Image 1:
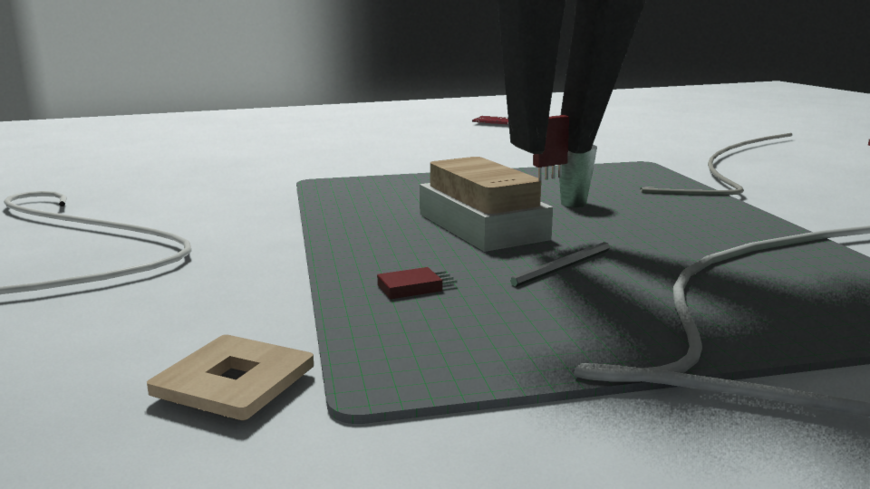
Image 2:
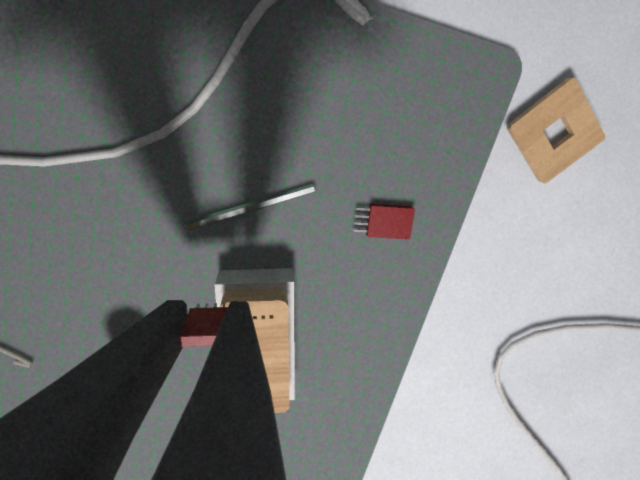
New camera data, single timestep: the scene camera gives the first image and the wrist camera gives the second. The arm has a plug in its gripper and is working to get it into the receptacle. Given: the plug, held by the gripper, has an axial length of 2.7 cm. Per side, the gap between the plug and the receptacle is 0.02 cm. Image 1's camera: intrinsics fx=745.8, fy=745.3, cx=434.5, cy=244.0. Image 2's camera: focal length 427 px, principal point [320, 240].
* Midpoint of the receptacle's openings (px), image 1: [503, 181]
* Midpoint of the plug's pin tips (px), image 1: [549, 179]
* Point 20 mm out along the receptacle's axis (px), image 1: [504, 135]
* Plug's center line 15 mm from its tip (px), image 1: [550, 145]
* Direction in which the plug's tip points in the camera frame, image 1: [0.02, 0.94, 0.33]
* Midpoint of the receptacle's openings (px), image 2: [259, 317]
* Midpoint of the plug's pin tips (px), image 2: [211, 304]
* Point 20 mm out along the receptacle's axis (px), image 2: [257, 343]
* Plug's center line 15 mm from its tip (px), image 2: [206, 323]
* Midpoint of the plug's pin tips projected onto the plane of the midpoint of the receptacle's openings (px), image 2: [211, 304]
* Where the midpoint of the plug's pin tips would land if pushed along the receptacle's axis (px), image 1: [549, 179]

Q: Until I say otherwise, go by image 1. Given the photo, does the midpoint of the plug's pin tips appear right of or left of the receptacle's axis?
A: Right

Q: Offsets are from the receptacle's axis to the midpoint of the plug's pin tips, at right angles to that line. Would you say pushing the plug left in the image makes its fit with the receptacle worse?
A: No

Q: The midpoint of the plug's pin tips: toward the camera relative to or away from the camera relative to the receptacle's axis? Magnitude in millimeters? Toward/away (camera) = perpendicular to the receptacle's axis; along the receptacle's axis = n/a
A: 5 mm away
